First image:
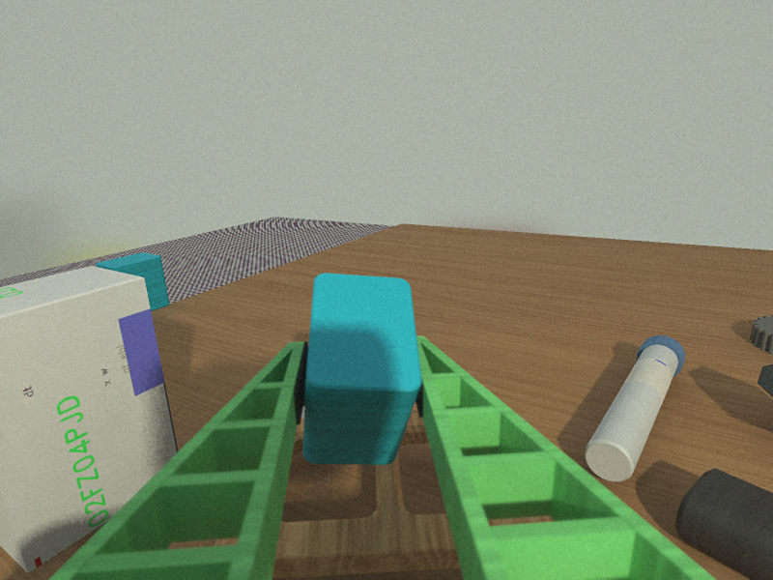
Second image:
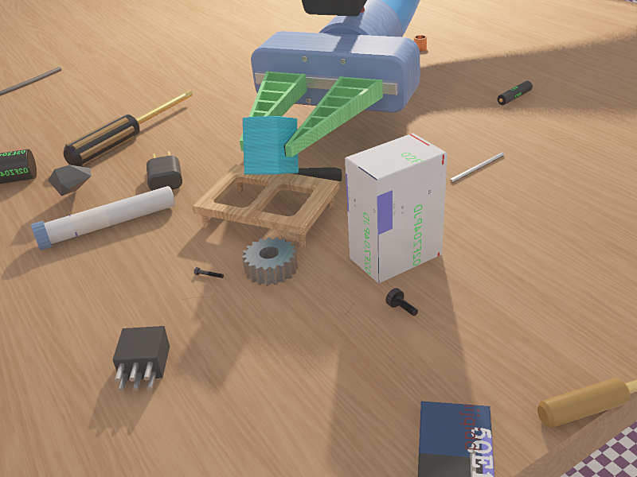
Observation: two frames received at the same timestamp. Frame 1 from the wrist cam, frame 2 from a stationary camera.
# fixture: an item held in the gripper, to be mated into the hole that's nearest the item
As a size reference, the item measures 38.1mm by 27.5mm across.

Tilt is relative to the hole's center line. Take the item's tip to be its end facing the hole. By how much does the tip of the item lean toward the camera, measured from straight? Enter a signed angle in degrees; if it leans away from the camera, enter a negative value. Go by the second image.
29°
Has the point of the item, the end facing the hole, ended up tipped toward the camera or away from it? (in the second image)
Toward the camera
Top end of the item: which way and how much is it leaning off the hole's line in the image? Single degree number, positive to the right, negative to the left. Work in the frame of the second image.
5°
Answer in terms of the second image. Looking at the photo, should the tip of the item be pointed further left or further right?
It should be pointed further right.
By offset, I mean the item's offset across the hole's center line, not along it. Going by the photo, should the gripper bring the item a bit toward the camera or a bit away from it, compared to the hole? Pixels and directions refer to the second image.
A bit toward the camera, 1.5 mm.
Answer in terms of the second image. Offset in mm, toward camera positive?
-1.5 mm
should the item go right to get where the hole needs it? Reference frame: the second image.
yes
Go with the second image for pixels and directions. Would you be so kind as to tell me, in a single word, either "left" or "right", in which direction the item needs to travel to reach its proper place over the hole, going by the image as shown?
right
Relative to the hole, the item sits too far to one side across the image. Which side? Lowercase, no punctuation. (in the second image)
left
